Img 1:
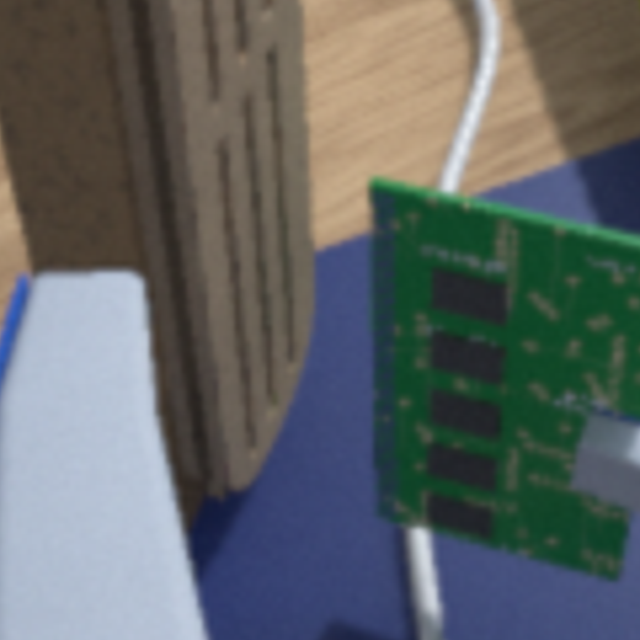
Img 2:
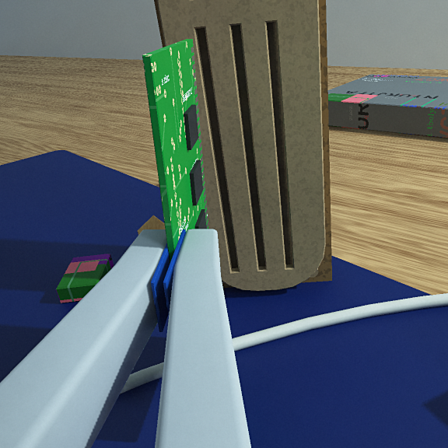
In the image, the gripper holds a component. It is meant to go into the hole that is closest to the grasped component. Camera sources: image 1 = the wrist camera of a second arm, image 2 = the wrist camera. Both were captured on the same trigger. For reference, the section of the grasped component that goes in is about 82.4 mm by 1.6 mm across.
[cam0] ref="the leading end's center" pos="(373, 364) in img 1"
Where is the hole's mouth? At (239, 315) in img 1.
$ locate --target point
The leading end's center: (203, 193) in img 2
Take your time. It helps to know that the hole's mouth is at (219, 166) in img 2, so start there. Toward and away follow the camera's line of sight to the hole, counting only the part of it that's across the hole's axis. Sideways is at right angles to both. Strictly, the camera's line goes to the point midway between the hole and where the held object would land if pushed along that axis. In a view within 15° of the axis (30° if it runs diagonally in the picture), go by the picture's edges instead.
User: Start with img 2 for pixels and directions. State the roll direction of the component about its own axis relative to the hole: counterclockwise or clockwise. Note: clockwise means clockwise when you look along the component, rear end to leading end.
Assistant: Clockwise
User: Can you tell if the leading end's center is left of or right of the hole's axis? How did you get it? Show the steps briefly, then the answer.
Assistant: Leading end at (203, 193), hole at (219, 166)
Gap along the axis ≈ 24.4 mm
Pushed straight in, it lands at (212, 166)
Its miss has a component of 6.5 px left
Scale that way ≈ 3.01 px/mm
Offset = 6.5 / 3.01 = 2.2 mm
Answer: Left
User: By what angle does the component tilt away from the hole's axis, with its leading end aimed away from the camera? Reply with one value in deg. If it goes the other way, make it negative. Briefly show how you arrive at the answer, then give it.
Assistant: If it were straight, the component would be seen about 23° from end-on
It's seen about 21° from end-on
Its rear end leans 23 - 21 = 2° towards the camera, so its leading end points away from the camera
Answer: +2
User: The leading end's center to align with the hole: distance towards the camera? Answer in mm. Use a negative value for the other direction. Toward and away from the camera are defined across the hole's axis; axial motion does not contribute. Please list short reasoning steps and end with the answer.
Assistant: Img 2: leading end at (203, 193), hole at (219, 166)
Img 1: leading end at (373, 364), hole at (239, 315)
Let g be the gap along the axis, d the offset away from img 2's camera, and s the offset to the right in img 2
s ≈ -2.2 mm
In img 2 it looks 9.1 mm out along the axis: 0.34 g + 0.94 d + 0.02 s = 9.1
In img 1 it looks 23.1 mm out along the axis: 0.96 g + 0.13 d + 0.24 s = 23.1
Solving: g = 24.5 mm, d = 0.9 mm
Answer: +0.9
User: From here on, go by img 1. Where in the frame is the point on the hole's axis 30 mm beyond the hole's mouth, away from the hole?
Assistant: (411, 361)
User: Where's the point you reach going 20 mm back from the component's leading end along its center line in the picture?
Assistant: (492, 394)
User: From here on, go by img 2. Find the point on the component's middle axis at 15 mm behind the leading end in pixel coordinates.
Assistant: (195, 212)
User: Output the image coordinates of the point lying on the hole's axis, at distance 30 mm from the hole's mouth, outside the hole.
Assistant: (208, 200)
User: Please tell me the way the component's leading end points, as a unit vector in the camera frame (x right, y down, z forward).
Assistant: [0.00, -0.49, 0.87]
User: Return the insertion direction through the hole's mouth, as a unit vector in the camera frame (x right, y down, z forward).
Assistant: [0.00, -0.52, 0.85]
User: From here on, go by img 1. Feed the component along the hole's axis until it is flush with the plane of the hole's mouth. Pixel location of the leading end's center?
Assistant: (233, 326)
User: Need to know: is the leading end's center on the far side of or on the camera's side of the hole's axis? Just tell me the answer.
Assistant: Camera's side
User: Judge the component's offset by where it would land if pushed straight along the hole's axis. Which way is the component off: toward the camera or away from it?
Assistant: Toward the camera, 1.4 mm.
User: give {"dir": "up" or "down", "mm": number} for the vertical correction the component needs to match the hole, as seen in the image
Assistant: {"dir": "up", "mm": 2.0}
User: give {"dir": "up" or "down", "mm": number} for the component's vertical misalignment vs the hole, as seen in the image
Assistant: {"dir": "down", "mm": 2.0}
